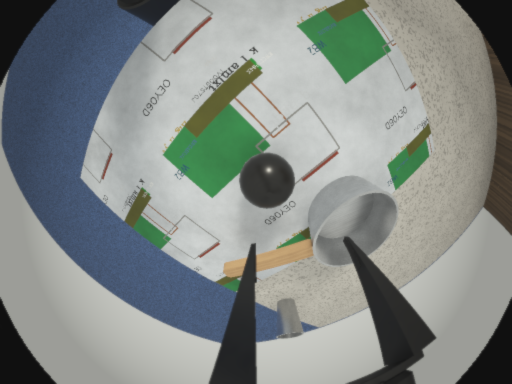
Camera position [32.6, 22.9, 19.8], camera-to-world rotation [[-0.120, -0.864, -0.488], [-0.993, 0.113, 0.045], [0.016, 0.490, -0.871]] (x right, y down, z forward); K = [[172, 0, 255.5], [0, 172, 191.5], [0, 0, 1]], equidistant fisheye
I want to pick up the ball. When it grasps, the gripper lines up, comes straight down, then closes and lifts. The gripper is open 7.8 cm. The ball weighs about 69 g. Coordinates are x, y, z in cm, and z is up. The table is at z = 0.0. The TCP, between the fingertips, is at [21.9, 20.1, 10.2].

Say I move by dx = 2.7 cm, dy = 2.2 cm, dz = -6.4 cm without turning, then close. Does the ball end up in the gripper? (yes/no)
yes

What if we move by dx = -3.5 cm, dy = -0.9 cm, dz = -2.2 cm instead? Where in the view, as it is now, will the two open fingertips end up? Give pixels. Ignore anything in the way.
[268, 251] and [336, 246]

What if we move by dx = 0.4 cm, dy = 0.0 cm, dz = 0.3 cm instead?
[255, 245] and [345, 238]

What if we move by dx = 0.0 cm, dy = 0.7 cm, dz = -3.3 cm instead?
[247, 221] and [324, 217]

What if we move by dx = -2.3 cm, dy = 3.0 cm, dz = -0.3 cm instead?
[227, 261] and [309, 258]

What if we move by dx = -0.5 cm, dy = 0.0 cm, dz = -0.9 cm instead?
[256, 241] and [339, 235]

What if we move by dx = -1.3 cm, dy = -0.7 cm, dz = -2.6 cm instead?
[263, 234] and [337, 229]

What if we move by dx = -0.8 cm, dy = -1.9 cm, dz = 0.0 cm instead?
[279, 249] and [358, 241]

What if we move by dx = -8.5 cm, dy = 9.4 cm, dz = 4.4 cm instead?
[183, 323] and [251, 329]
